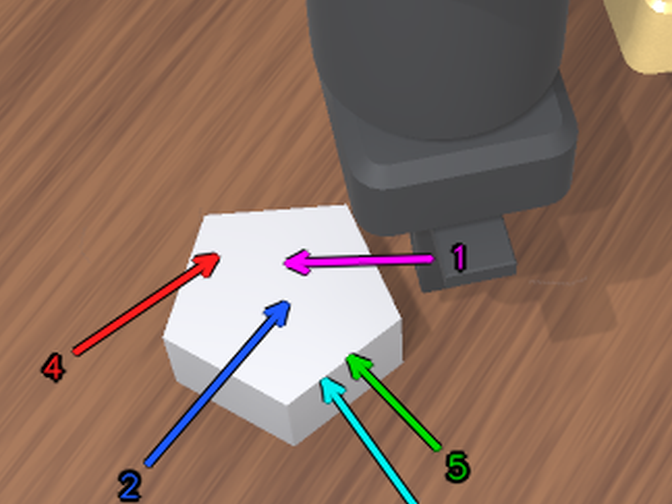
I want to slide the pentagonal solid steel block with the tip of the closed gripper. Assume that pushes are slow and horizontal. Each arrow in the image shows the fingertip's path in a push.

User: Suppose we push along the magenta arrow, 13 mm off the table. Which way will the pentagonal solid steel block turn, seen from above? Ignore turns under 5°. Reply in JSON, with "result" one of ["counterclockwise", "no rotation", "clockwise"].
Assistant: {"result": "counterclockwise"}
